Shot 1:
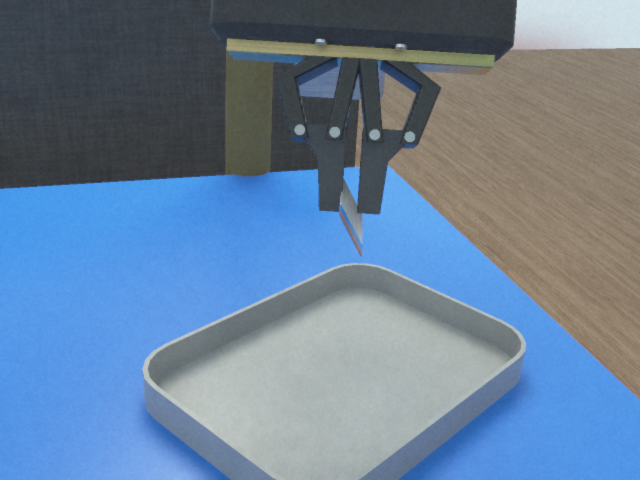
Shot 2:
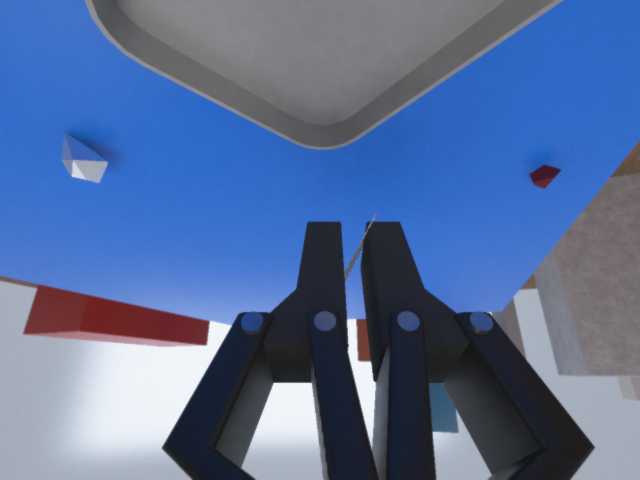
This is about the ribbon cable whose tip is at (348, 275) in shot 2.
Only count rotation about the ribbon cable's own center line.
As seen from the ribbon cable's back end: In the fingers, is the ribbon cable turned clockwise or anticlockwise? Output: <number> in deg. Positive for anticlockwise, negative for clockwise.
-28
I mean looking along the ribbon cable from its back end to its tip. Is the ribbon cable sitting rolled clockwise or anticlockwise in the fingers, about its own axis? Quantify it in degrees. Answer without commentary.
Clockwise, 28 degrees
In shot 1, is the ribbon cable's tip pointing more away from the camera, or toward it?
Toward
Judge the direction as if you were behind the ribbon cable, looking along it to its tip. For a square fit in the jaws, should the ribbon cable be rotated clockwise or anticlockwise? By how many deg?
Anticlockwise, 28 degrees
